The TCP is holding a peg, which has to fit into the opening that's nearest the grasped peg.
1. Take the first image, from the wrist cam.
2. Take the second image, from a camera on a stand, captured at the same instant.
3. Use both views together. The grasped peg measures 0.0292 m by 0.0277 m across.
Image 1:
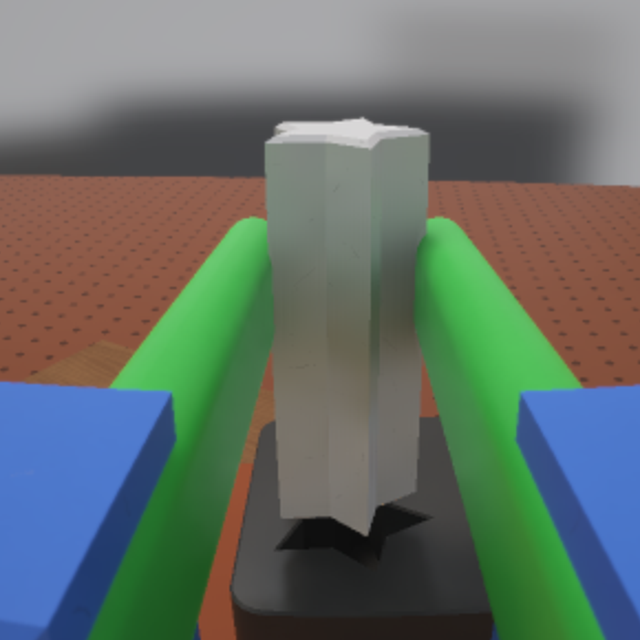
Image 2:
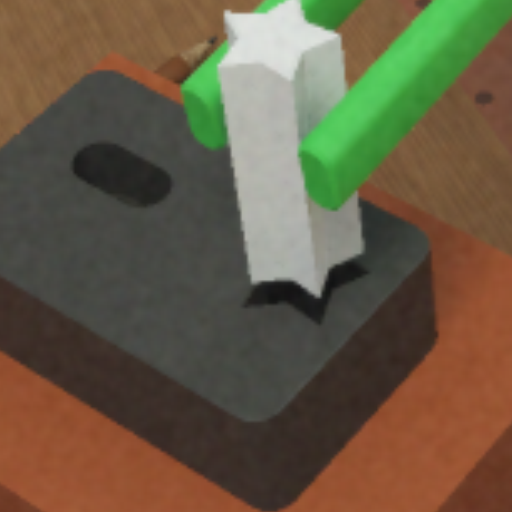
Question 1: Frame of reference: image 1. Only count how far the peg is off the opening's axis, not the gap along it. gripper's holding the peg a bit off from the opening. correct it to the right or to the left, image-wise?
to the right
